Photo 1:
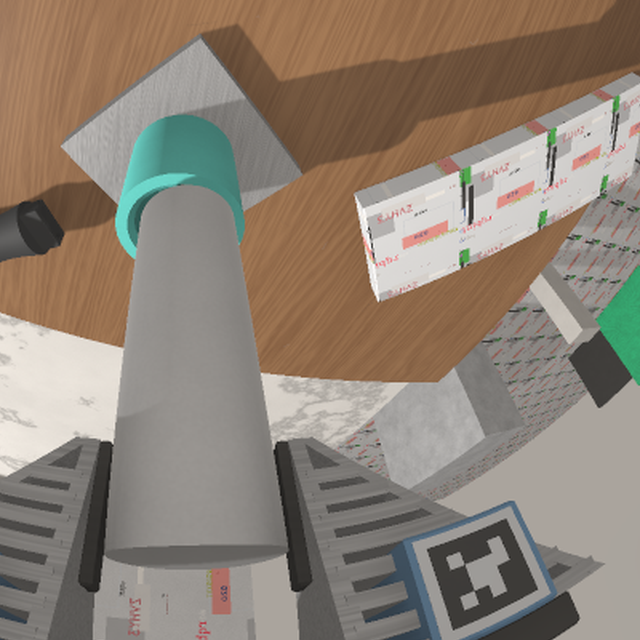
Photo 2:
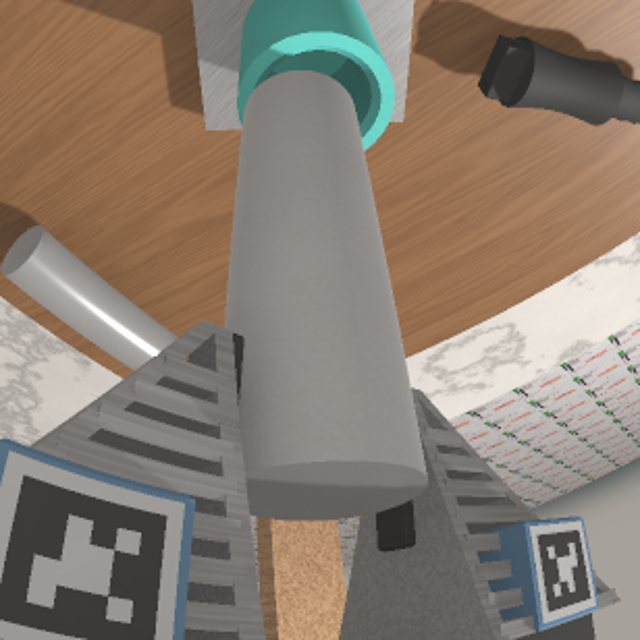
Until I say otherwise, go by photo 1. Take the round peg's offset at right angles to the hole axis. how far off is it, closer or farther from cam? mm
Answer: closer, 4.2 mm

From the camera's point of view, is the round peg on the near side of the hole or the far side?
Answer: The near side.

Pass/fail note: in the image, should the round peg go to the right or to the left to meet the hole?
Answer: To the left

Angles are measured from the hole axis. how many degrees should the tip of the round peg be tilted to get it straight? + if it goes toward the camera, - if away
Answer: +2°

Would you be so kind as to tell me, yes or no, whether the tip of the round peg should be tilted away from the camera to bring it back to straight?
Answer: No
